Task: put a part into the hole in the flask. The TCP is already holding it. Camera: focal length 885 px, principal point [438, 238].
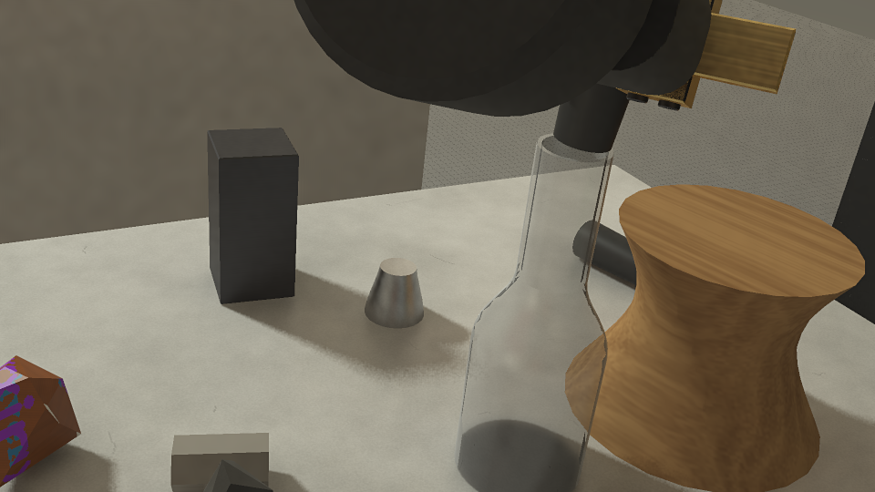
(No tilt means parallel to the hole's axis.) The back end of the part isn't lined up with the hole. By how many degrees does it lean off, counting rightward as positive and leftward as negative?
+5°
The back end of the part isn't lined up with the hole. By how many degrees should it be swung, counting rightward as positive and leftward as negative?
-5°
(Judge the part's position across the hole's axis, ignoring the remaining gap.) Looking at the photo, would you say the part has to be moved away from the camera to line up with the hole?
Yes
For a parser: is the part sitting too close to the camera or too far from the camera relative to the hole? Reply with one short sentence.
It is too close to the camera.
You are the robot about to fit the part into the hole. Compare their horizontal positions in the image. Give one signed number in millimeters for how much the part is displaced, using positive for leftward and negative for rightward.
-2 mm
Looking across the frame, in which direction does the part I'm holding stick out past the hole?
To the right.
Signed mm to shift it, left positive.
2 mm
